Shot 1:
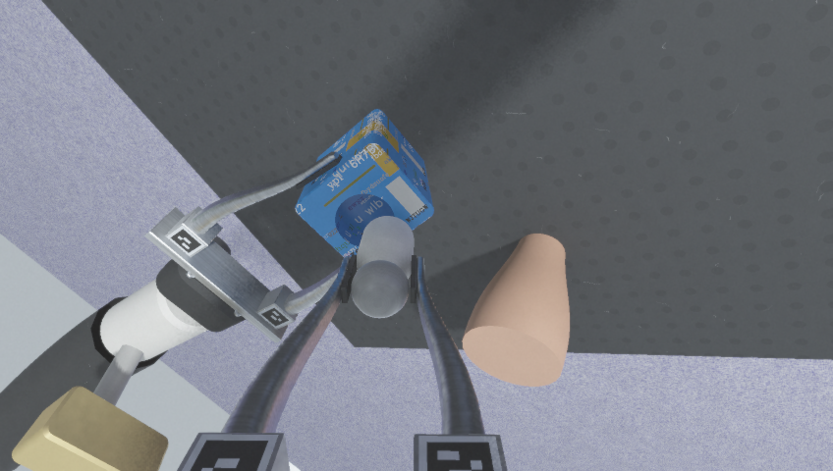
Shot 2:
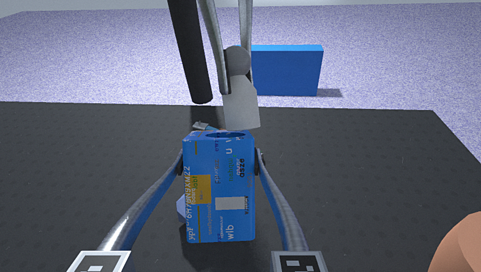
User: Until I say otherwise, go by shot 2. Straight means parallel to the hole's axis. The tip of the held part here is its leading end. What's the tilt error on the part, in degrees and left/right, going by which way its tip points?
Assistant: 6° right

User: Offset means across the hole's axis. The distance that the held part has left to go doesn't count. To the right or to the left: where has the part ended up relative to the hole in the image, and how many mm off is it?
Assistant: To the right, 12.1 mm

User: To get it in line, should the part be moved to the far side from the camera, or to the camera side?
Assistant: To the camera side, 3.5 mm.

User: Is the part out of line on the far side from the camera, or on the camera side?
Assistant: On the far side from the camera, 3.5 mm.
